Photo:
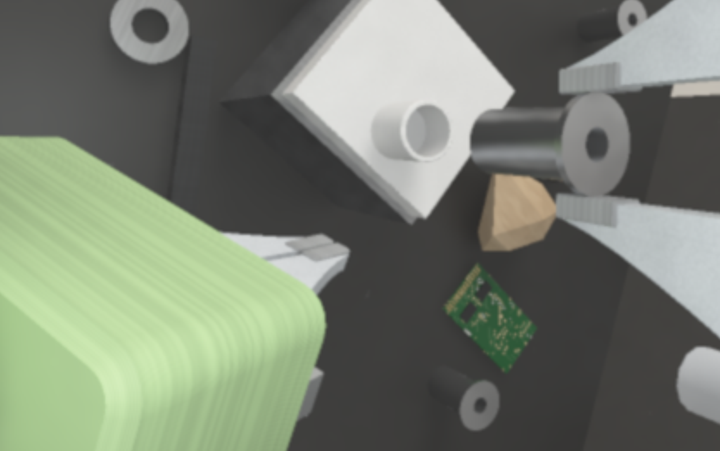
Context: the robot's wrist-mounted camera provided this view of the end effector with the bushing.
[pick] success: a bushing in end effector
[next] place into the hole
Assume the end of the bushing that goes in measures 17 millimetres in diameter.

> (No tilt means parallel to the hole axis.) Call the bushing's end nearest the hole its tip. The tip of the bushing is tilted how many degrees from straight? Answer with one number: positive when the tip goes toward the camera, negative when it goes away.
+4.6°
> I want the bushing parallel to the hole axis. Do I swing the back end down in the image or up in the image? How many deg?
Up, 0.3°
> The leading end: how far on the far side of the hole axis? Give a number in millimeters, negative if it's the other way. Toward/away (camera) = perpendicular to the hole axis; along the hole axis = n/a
-7.7
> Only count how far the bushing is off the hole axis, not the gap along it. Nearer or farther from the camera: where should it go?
farther
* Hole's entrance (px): (428, 130)
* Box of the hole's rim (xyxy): [405, 104, 450, 157]
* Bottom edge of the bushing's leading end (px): (493, 173)
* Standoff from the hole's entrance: 43.9 mm
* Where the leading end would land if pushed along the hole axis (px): (407, 139)
